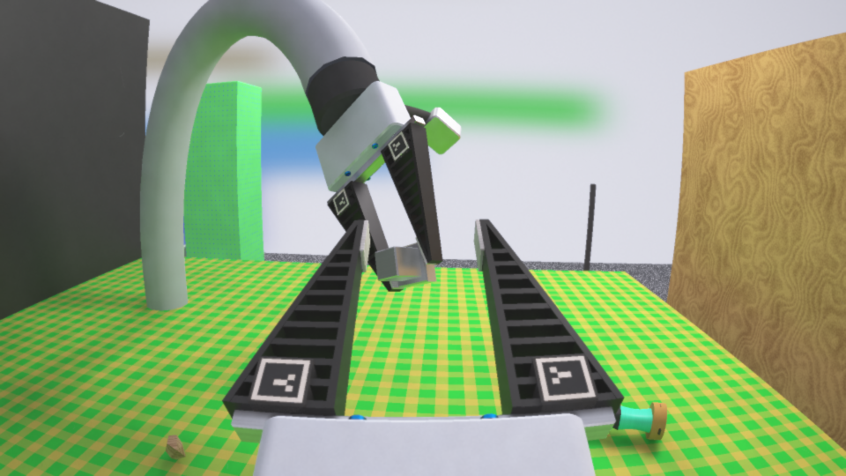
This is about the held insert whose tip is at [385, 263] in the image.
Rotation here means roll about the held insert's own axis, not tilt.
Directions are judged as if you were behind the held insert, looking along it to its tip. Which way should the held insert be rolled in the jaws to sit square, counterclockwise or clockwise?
Clockwise
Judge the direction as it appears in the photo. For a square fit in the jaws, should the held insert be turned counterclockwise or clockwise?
Counterclockwise
